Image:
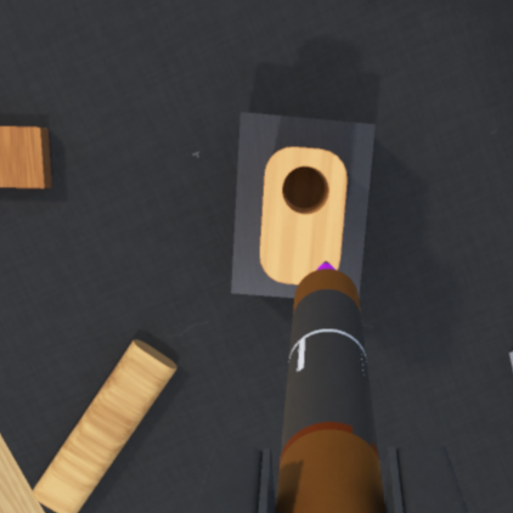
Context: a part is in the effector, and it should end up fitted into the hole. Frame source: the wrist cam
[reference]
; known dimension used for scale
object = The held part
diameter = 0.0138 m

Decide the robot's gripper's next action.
Tilt the part's back end 2° to the right and 11° toward the top of the picture, pivoting on its leading end. Shift the part 3.5 mm to the left and 15.3 mm toward the top of the picture. Then slide it straight in.
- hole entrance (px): [305, 190]
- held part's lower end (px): [325, 263]
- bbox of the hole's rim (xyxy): [282, 165, 329, 214]
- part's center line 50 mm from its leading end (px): [327, 345]
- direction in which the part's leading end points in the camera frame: [-0.01, -0.44, 0.90]
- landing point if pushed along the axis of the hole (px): [316, 236]
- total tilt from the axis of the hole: 11°
